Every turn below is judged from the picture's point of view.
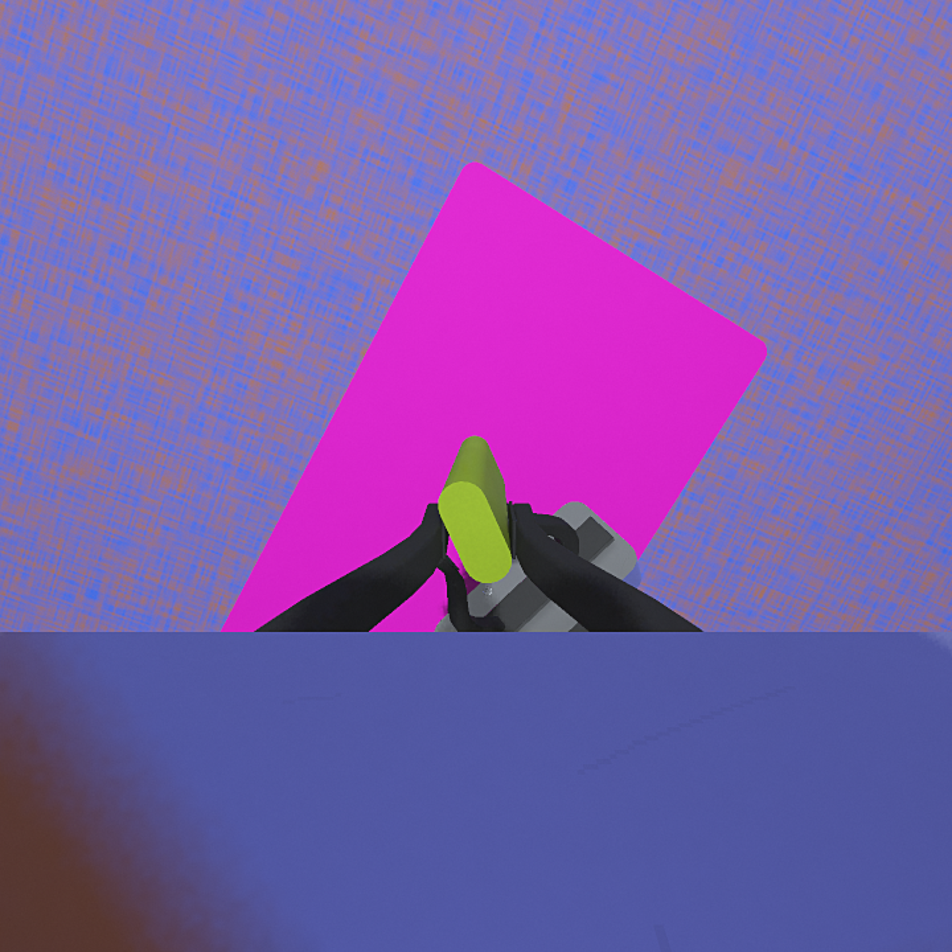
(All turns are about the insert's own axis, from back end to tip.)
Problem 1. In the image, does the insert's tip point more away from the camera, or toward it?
Away

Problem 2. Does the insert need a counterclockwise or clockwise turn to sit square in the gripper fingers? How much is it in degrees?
Clockwise, 23.8 deg
